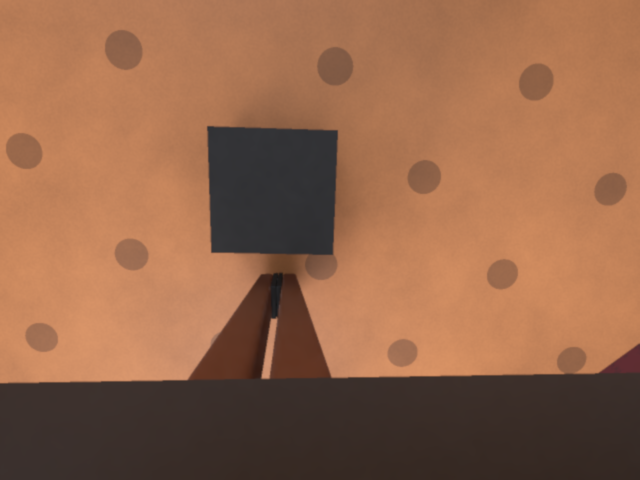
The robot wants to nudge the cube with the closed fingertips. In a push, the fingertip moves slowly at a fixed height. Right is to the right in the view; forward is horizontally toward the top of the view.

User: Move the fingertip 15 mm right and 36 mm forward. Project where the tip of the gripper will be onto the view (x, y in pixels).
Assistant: [318, 194]

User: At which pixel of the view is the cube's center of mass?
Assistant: [276, 186]

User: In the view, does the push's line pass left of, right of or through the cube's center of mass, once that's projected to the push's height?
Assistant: Right of it

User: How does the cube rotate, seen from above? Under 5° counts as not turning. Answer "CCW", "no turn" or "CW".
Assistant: CCW

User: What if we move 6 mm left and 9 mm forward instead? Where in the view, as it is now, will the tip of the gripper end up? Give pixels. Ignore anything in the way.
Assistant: [262, 265]

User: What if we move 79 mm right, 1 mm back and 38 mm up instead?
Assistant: [529, 331]
